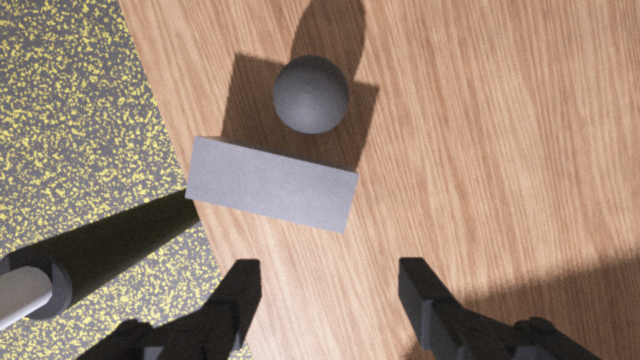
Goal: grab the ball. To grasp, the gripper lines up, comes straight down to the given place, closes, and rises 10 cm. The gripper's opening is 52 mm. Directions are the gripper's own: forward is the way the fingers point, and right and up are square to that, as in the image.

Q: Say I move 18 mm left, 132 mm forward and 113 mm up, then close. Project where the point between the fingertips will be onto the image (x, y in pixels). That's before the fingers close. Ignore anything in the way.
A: [302, 61]

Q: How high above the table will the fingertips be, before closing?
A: 75 mm

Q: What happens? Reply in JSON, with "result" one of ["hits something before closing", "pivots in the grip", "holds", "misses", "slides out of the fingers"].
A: {"result": "misses"}

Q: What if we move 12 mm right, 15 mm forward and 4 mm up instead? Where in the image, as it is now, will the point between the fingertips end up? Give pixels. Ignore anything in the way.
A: [357, 251]

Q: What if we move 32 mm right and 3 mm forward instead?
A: [411, 272]

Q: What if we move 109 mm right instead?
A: [623, 275]

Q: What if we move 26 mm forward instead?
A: [328, 250]

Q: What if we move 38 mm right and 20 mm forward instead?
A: [414, 254]

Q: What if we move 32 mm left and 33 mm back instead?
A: [209, 342]

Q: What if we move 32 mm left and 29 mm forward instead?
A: [262, 248]
